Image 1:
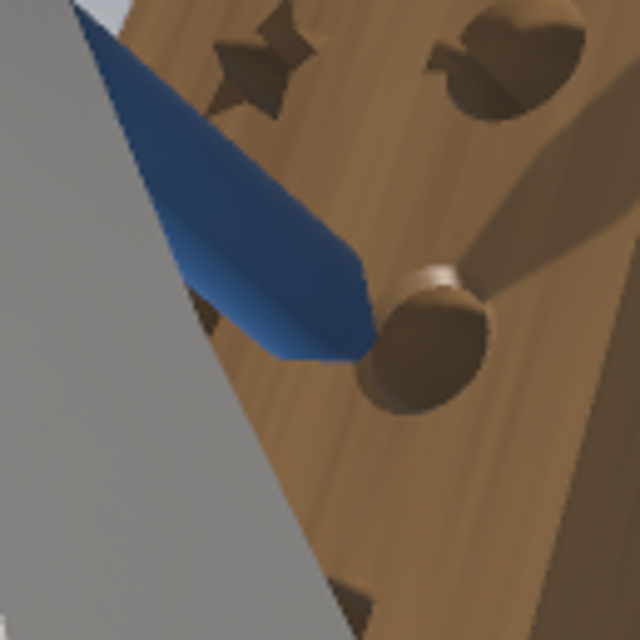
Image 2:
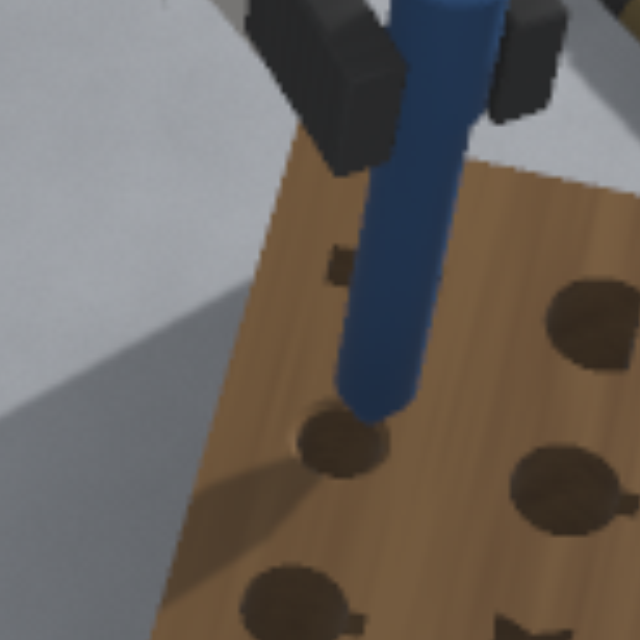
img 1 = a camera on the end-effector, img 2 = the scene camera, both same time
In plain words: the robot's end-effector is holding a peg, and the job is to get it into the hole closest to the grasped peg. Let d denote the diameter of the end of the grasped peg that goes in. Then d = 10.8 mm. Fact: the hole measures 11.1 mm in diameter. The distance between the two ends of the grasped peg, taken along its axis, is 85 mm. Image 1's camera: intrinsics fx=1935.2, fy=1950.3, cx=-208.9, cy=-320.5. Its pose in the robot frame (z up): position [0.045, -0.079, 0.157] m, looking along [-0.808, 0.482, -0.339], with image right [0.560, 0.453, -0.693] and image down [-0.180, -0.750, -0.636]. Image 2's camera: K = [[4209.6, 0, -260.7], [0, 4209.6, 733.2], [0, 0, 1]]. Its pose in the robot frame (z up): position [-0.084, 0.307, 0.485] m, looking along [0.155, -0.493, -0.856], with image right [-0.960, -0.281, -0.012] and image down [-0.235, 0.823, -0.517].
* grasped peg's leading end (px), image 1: (355, 339)
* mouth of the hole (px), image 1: (422, 339)
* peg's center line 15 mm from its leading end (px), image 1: (244, 243)
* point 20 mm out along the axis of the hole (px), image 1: (275, 206)
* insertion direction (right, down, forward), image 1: [0.69, 0.64, 0.34]
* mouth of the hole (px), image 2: (340, 438)
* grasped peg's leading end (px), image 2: (370, 411)
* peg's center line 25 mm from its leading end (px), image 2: (393, 293)
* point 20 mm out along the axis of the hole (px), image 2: (357, 347)
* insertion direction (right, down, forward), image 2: [0.01, 0.52, 0.86]
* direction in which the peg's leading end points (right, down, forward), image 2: [0.01, 0.53, 0.85]
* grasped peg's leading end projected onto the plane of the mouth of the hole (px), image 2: (366, 428)
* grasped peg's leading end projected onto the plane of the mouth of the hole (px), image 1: (383, 363)
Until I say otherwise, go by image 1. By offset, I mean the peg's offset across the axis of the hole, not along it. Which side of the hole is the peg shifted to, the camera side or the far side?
The far side, 1 mm.
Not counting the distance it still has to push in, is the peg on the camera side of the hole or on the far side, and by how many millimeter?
On the far side, 1 mm.
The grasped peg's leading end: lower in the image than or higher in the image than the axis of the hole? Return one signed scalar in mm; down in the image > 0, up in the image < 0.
+4
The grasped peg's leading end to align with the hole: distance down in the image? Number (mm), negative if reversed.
-4
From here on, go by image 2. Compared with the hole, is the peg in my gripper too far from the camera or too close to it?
It's too far from the camera.
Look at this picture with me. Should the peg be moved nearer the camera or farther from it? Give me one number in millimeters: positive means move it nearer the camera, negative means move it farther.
+2 mm
